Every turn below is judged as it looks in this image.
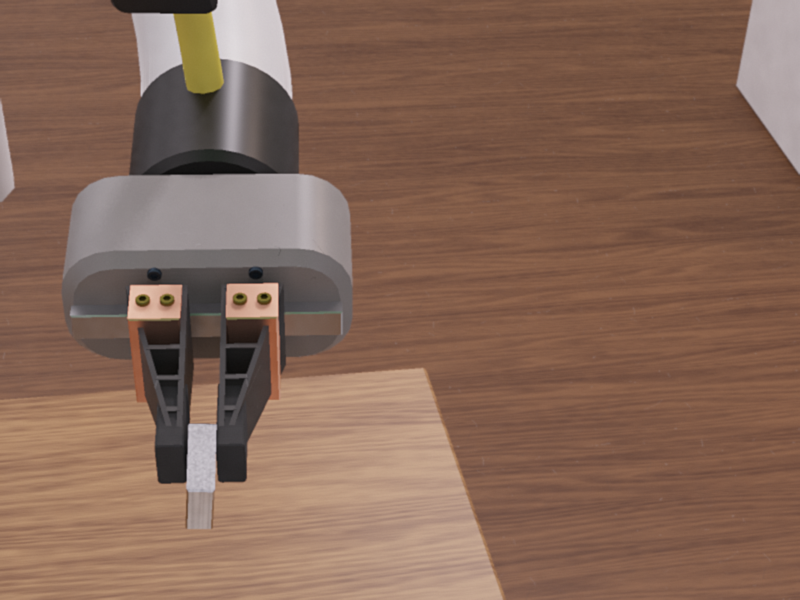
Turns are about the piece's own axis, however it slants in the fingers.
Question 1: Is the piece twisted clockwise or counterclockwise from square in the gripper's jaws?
clockwise
